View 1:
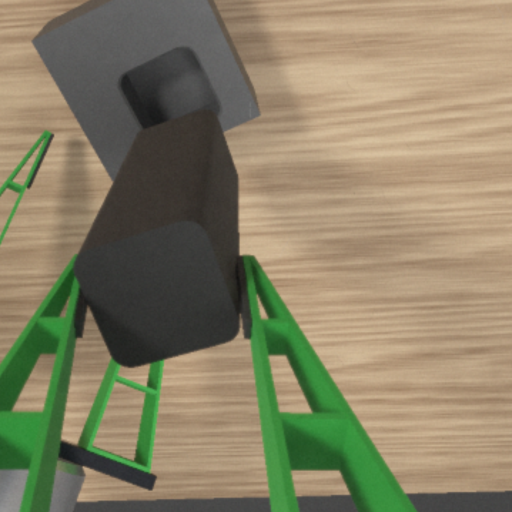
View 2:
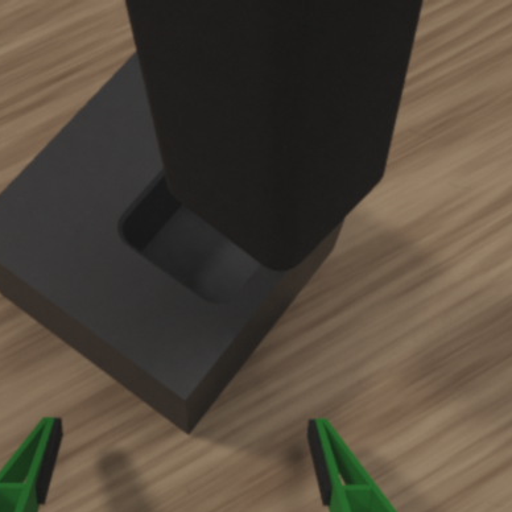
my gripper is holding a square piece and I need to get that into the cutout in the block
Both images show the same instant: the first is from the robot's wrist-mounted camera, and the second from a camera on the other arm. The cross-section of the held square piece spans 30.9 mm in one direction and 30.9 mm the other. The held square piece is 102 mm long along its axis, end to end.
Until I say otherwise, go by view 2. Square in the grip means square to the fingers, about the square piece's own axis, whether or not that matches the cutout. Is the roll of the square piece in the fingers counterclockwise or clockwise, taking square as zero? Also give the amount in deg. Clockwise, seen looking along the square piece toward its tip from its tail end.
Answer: counterclockwise, 20 degrees
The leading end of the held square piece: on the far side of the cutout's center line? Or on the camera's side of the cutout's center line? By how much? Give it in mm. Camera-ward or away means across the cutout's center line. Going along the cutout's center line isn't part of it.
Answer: camera's side, 7 mm
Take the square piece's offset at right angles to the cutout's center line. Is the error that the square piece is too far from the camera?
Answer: No
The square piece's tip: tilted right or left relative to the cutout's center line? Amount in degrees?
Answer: right, 5 degrees
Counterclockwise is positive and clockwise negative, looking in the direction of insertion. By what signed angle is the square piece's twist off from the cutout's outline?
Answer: -6°
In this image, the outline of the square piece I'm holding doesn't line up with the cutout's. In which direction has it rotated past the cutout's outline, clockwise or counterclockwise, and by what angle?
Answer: Clockwise, 6°.
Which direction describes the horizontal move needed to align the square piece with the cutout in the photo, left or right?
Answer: Left
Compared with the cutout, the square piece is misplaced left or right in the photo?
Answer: Right
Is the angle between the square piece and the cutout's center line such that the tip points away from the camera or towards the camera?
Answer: towards
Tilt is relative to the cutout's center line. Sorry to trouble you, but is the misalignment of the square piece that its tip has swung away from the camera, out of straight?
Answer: No
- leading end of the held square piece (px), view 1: (186, 160)
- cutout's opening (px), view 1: (170, 97)
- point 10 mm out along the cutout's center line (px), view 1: (169, 106)
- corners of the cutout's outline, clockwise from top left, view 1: (115, 79), (189, 44), (224, 115), (152, 148)
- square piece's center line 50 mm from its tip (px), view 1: (175, 211)
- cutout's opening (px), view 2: (209, 218)
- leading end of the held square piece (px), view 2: (274, 175)
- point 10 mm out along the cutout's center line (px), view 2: (209, 196)
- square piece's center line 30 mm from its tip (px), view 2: (274, 53)
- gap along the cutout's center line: 32 mm
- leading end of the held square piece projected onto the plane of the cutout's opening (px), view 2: (262, 251)
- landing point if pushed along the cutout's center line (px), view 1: (187, 128)
